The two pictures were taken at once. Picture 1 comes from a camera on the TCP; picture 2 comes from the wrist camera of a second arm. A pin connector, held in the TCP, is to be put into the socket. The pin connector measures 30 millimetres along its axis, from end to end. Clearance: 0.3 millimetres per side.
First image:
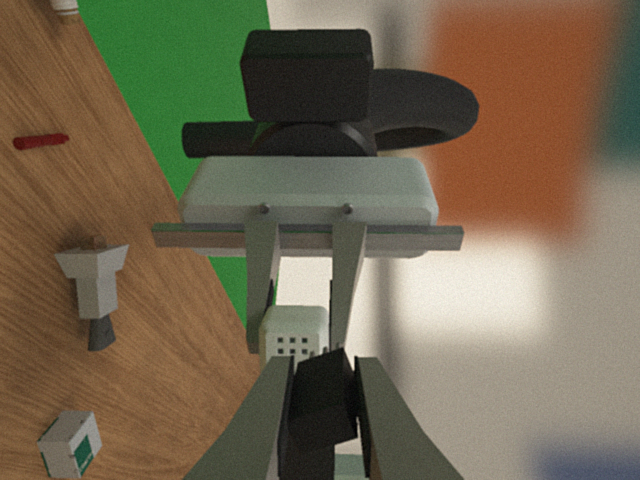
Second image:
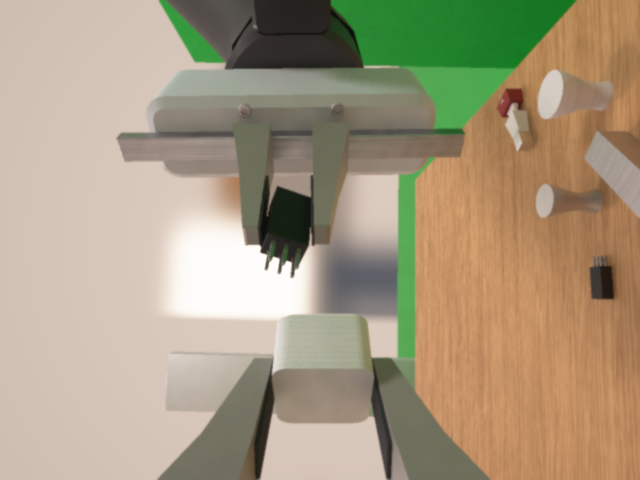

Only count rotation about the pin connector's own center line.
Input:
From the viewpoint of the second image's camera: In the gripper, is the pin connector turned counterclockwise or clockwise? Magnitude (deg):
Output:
clockwise, 22°

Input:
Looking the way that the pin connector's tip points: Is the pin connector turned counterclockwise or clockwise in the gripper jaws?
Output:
counterclockwise

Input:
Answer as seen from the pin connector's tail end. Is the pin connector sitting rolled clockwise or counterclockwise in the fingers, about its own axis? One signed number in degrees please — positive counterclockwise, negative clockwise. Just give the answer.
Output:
+22
